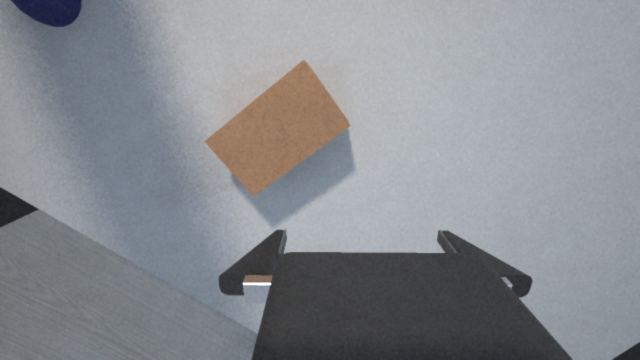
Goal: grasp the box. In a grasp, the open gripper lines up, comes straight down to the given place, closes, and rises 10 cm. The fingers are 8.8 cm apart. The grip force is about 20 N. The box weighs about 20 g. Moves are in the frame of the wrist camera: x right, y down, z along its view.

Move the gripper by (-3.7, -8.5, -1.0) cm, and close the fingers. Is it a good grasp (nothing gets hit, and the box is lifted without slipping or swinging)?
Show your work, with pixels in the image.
Open fingertips: (217, 84) and (376, 84)
Their height above the table: 1.5 cm
Way in: clear.
The fingers overlap it by 1.5 cm from their tips.
They meet a corner or a slope.
That's too steep for friction to hold.
Answer: No
